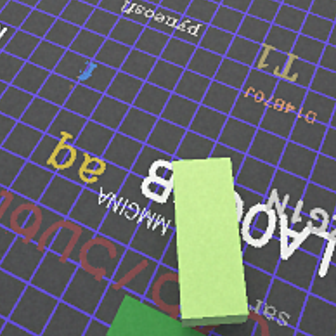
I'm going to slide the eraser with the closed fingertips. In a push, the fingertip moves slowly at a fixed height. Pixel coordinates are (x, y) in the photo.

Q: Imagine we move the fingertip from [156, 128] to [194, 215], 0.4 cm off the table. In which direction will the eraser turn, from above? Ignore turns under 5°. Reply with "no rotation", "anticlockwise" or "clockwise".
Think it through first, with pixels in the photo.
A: In the photo, it goes mostly down.
The center of mass is at [207, 237].
The push's line passes through the center of mass.
Pushing down, through the center of mass, slides it with almost no turn.
Answer: no rotation
